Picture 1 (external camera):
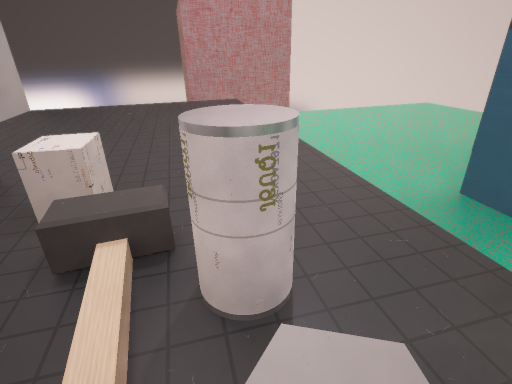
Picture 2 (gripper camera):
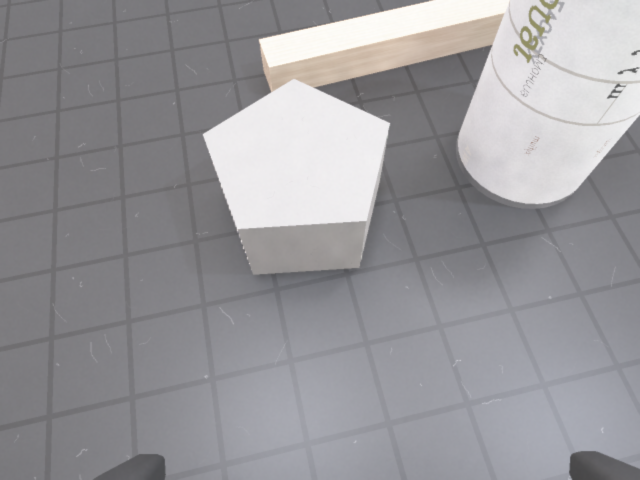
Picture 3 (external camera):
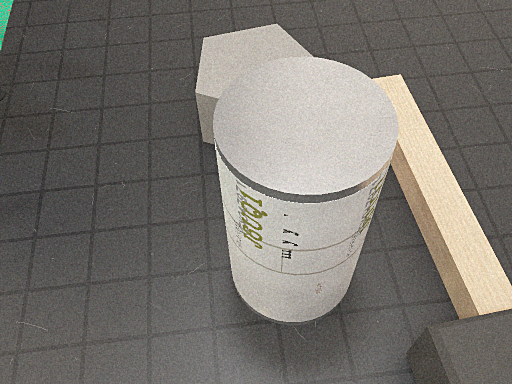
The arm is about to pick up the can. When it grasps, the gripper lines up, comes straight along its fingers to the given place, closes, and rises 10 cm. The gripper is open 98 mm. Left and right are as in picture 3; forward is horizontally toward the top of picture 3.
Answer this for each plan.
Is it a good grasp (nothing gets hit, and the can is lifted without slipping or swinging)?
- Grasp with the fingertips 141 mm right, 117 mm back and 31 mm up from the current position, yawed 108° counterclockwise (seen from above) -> Yes.
